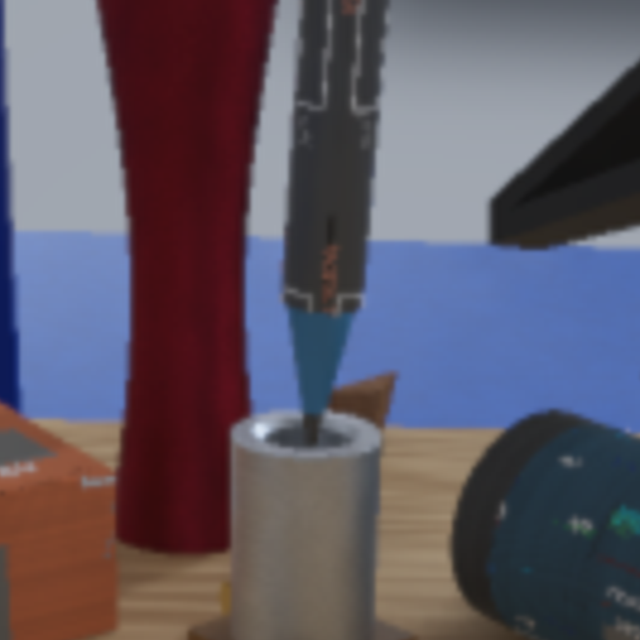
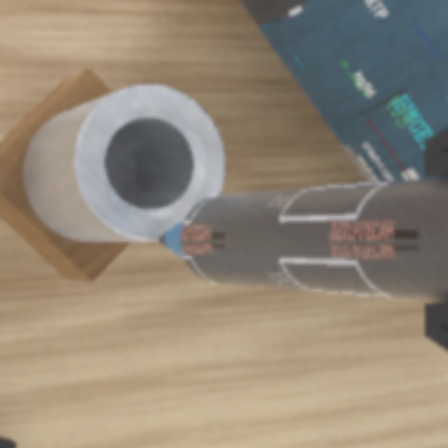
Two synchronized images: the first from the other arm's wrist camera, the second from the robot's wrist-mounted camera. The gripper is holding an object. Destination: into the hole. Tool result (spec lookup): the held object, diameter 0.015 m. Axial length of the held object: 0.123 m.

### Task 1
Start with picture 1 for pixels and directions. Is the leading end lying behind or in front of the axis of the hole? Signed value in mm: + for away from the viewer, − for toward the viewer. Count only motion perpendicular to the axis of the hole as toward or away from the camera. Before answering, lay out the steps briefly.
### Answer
Picture 1: leading end at (311, 446), hole at (307, 432)
Picture 2: leading end at (162, 239), hole at (152, 162)
Let g be the gap along the axis, d the offset away from picture 1's camera, and s the offset to the right in picture 1
s ≈ 0.8 mm
In picture 1 it looks -2.5 mm out along the axis: 0.95 g + 0.31 d = -2.5
In picture 2 it looks 14.2 mm across the axis (down is positive): -0.98 d + 0.18 s = 14.2
Solving: g = 2.0 mm, d = -14.3 mm
Final answer: -14.3
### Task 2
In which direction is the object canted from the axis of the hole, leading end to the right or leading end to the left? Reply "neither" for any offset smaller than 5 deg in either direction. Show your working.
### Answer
Leading end at (311, 446)
50 mm back along its center line: (331, 174)
If it were straight, that would be at (318, 173)
The difference has a component of 13.3 px to the right
At about 5.75 px/mm, that's 13.3 / 5.75 = 2.3 mm
Its tail end leans asin(2.3 / 50) = 3° that way, so its leading end points to the left
Final answer: neither
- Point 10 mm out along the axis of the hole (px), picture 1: (308, 382)
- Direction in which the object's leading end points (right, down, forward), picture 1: [-0.09, 0.92, 0.39]
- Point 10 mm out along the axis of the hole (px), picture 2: (170, 159)
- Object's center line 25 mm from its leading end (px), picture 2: (217, 239)
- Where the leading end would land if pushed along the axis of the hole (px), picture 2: (159, 239)
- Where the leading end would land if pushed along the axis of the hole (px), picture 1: (310, 456)
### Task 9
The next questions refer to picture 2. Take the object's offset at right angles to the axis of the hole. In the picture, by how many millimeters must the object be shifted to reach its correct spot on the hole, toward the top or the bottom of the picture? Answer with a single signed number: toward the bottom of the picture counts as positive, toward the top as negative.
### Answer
-14.3 mm
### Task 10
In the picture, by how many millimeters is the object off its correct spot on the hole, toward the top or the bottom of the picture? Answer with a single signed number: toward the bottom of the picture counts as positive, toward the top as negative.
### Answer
+14.3 mm
